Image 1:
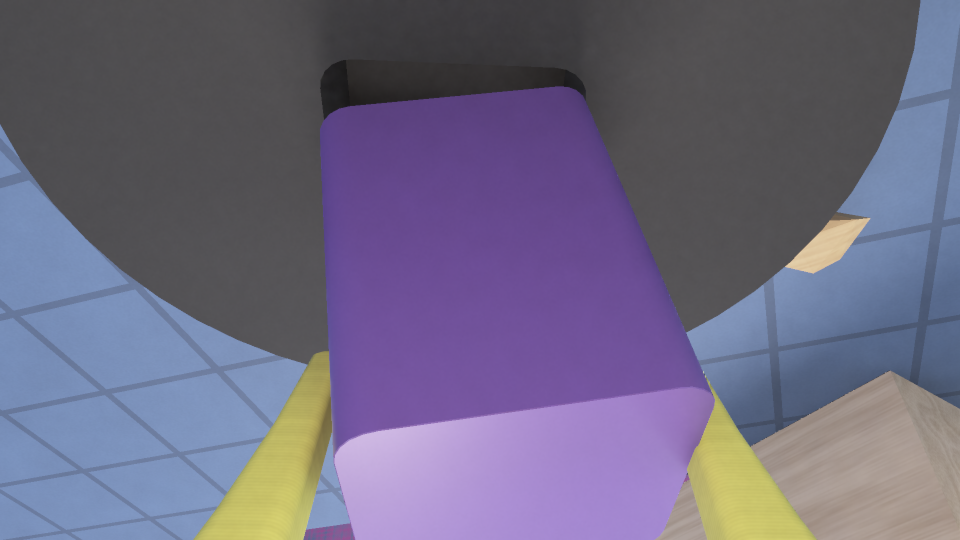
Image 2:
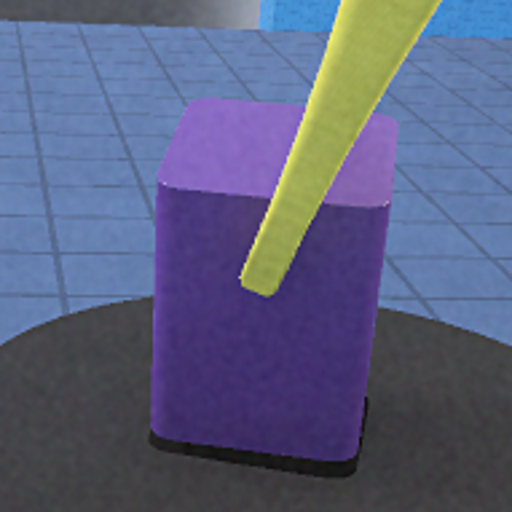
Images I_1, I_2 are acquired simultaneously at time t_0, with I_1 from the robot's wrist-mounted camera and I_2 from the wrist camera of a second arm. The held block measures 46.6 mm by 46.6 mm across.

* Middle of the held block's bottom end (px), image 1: (457,199)
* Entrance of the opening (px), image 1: (451,169)
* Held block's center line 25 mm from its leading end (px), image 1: (479,298)
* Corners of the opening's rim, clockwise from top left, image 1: (316,57), (591,69), (558,258), (340,250)
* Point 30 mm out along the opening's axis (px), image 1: (446,283)
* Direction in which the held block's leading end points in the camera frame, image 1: [-0.16, -0.73, 0.67]
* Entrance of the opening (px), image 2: (262,418)
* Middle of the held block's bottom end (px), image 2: (262,391)
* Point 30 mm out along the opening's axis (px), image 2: (275,301)
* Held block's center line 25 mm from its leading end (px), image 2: (270,300)
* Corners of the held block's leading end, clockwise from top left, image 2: (182,327), (368,349), (356,465), (146,437)
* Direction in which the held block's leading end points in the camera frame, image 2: [-0.02, 0.83, 0.55]
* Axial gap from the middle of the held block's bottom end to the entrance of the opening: 8 mm
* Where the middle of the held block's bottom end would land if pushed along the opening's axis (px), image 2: (259,420)
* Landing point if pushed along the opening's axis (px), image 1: (458,172)
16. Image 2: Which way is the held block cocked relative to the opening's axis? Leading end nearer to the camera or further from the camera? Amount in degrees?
10 deg further
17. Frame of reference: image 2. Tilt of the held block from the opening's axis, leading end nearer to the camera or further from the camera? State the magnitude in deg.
10 deg further
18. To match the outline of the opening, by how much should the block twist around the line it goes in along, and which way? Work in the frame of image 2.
Clockwise, 3°.
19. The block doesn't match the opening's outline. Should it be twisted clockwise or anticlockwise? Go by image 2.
clockwise
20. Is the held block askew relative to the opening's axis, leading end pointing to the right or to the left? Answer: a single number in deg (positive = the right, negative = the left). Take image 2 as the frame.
1
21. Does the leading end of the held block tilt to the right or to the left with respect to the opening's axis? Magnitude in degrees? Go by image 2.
1 deg right
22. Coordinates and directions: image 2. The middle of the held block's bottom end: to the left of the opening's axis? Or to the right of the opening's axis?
Left
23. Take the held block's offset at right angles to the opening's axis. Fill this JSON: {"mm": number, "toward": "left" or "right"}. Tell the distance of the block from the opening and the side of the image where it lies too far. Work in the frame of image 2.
{"mm": 1, "toward": "left"}
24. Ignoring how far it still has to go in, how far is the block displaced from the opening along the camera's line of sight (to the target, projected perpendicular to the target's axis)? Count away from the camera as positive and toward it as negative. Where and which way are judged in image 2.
-1 mm
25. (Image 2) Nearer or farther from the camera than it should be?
nearer
